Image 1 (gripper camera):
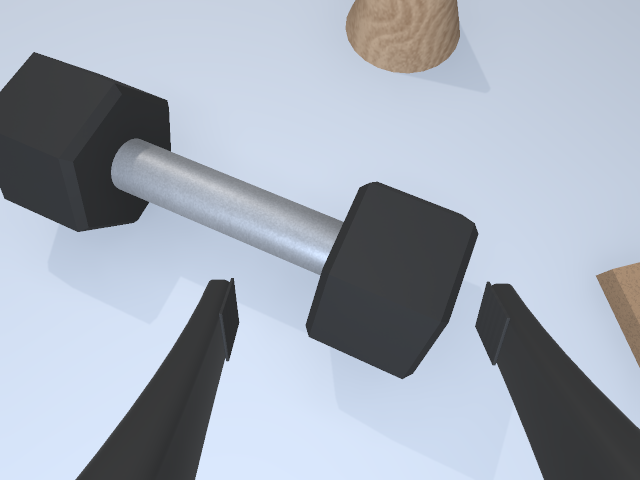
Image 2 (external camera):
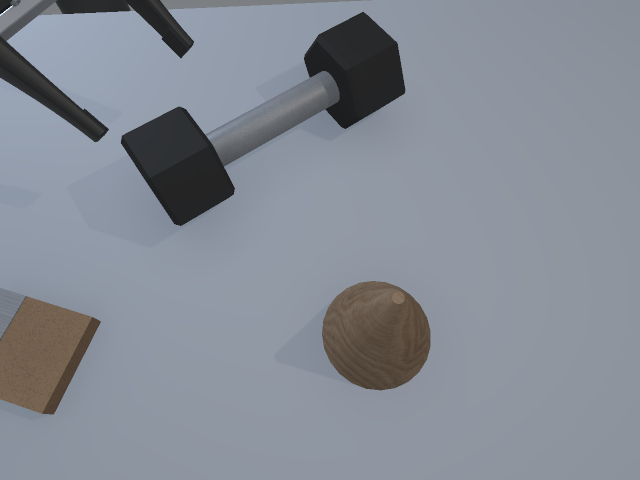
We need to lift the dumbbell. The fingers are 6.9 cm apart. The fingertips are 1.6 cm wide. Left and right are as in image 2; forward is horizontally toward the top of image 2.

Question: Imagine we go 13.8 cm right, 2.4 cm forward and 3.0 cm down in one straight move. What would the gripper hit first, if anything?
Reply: The dumbbell
